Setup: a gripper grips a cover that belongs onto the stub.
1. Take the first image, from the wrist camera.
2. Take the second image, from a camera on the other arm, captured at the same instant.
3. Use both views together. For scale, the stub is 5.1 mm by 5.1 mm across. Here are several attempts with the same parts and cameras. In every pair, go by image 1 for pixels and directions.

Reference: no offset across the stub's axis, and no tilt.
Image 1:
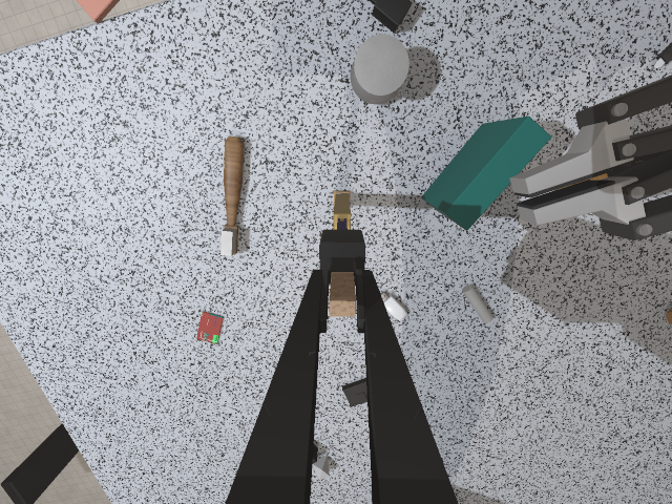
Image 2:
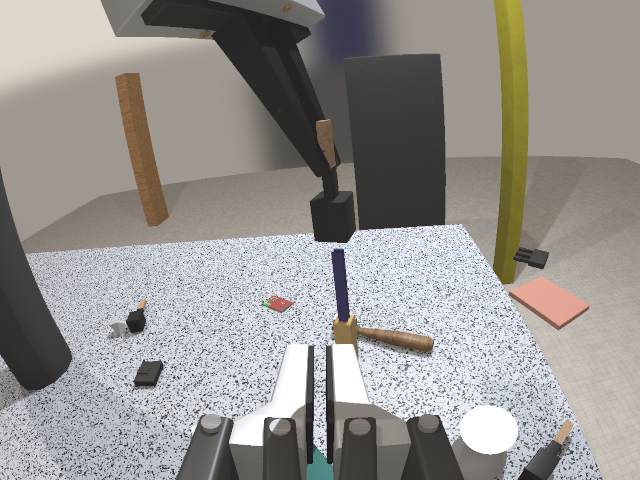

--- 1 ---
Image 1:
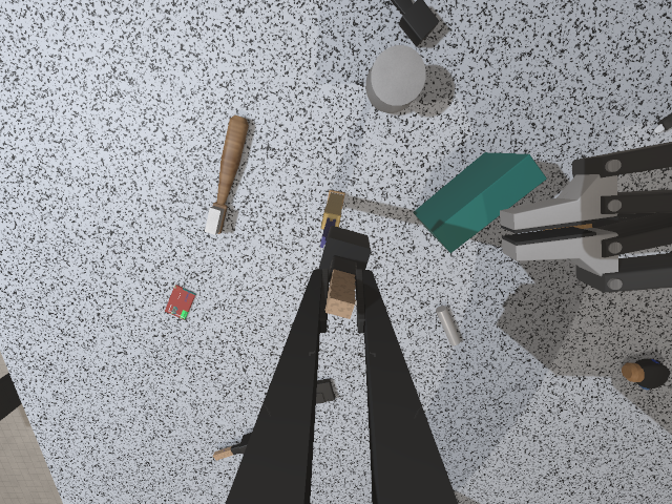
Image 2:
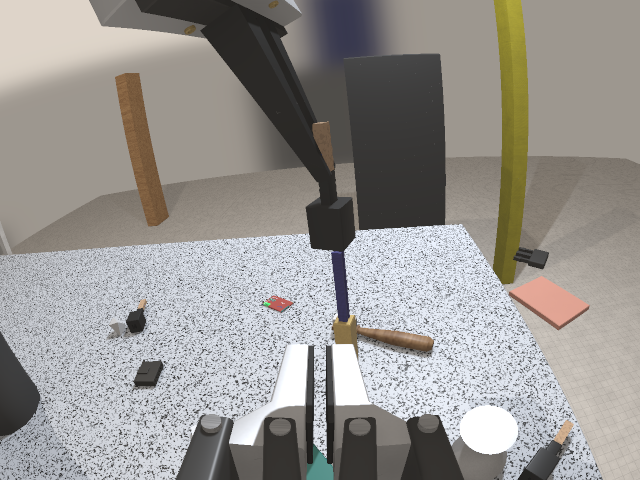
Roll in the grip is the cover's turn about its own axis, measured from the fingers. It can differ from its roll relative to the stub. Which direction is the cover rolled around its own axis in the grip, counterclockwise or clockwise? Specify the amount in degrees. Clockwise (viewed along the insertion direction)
15° clockwise
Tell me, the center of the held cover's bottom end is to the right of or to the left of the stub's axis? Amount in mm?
8.1 mm right
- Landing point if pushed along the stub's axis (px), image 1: [344, 243]
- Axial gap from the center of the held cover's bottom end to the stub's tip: 8.2 mm

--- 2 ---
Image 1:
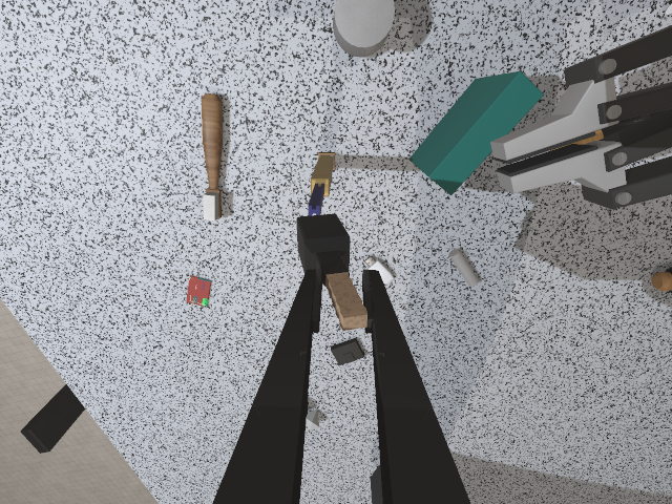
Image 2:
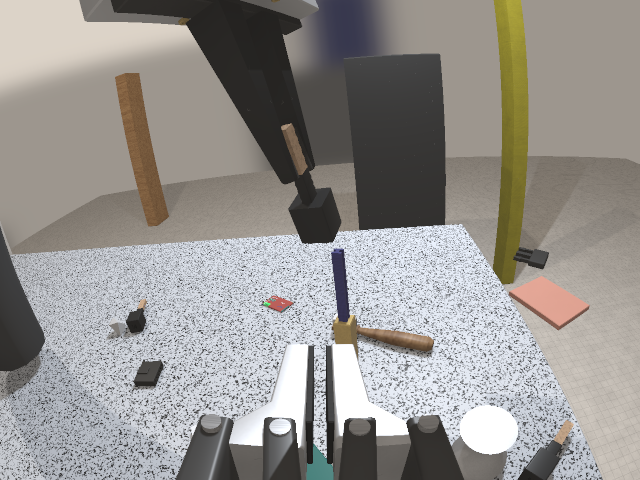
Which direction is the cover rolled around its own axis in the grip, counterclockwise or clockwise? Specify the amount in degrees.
1° clockwise
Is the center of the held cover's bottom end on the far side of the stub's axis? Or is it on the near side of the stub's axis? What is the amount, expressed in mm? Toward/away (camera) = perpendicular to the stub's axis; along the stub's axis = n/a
5.6 mm to the far side
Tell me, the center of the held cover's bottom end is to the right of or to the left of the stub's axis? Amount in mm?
3.3 mm right
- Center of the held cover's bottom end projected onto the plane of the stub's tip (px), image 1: [318, 225]
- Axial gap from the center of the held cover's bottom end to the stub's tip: 10.6 mm
